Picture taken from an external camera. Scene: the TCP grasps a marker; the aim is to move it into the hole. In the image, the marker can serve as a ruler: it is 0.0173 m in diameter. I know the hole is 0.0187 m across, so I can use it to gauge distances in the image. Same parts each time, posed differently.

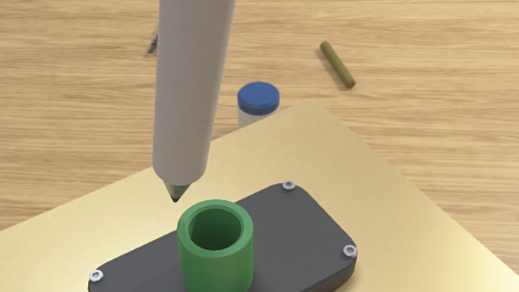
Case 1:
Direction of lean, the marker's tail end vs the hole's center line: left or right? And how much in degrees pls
8.0 degrees right
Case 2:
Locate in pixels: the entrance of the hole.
[214, 227]
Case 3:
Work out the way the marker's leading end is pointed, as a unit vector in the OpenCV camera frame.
[-0.08, 0.55, 0.83]

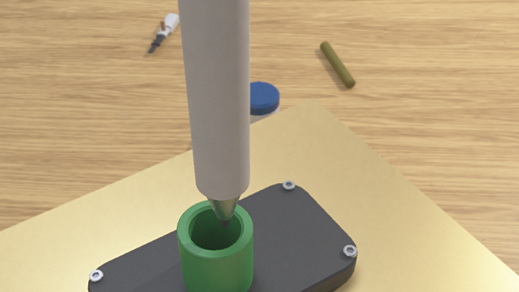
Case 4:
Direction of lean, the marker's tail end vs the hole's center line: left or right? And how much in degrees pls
0.0 degrees
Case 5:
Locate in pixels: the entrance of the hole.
[214, 227]
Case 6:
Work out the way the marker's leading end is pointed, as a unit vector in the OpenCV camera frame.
[0.08, 0.69, 0.72]

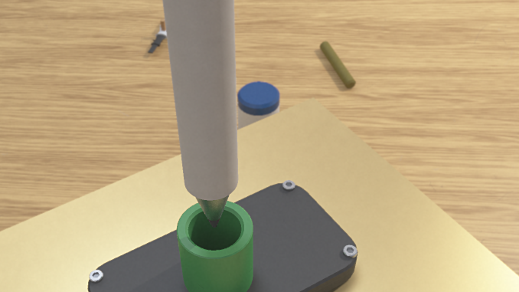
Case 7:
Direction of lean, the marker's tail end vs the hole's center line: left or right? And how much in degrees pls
0.0 degrees
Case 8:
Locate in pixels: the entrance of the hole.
[214, 227]
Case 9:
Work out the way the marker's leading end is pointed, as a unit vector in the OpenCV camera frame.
[0.08, 0.69, 0.72]

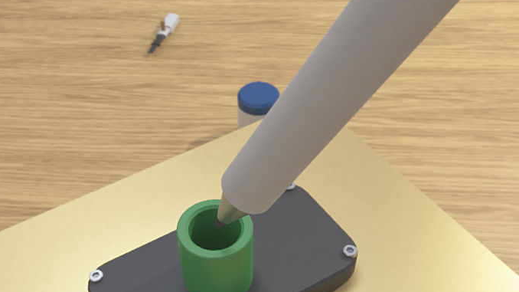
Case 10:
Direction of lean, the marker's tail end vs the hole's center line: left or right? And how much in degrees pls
24.7 degrees right
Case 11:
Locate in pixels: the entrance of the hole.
[214, 227]
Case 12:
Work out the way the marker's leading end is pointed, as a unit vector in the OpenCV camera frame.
[-0.35, 0.53, 0.77]

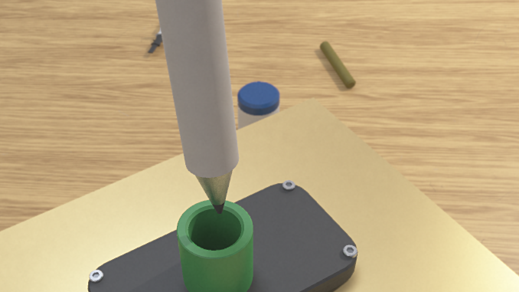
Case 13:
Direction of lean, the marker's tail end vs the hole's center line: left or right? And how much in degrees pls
3.6 degrees left
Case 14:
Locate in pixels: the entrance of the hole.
[214, 227]
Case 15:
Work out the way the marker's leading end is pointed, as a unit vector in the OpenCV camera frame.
[0.14, 0.76, 0.64]
